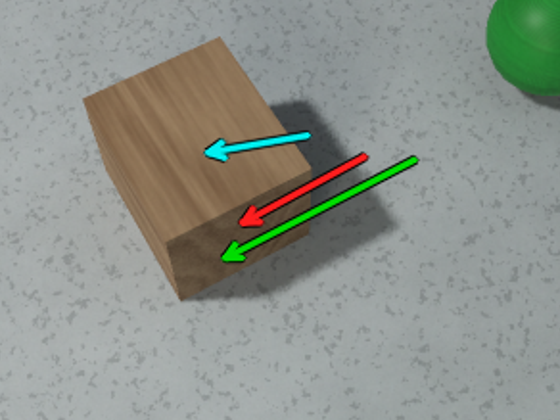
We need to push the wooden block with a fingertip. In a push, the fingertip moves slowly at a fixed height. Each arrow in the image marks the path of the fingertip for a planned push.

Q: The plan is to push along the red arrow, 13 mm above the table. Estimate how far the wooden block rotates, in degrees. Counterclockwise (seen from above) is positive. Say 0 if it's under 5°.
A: -39

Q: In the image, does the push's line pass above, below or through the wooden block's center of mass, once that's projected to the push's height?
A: Below it

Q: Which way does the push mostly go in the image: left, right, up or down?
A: left
